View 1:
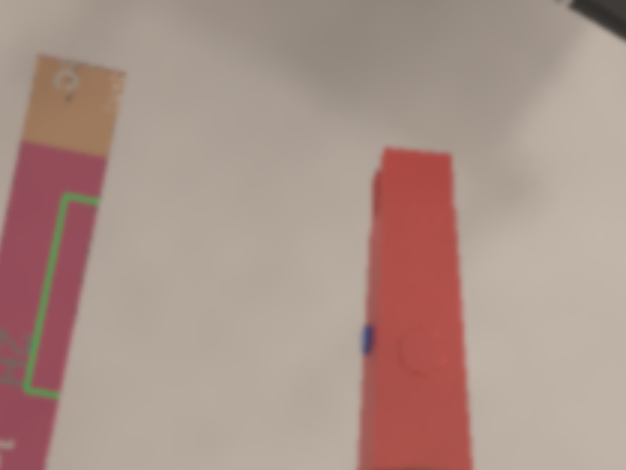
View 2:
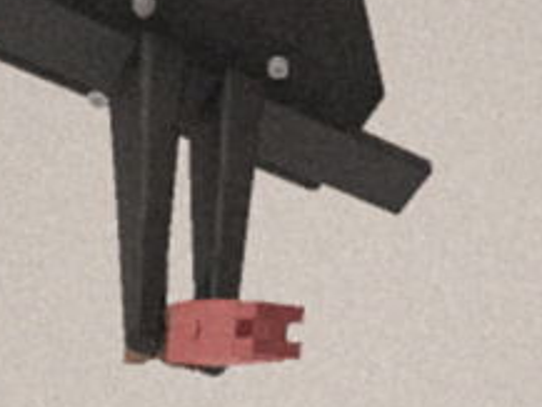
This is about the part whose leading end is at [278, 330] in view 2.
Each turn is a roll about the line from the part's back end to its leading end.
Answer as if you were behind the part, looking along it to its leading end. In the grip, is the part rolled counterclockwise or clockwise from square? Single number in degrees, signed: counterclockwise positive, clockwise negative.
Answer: -12

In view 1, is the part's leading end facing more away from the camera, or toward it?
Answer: away

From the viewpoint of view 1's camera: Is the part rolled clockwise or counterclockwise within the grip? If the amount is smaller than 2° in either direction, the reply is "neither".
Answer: clockwise

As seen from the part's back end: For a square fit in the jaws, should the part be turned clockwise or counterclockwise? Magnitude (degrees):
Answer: counterclockwise, 12°

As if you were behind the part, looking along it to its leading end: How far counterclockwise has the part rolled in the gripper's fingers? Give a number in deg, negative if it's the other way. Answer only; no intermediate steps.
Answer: -12
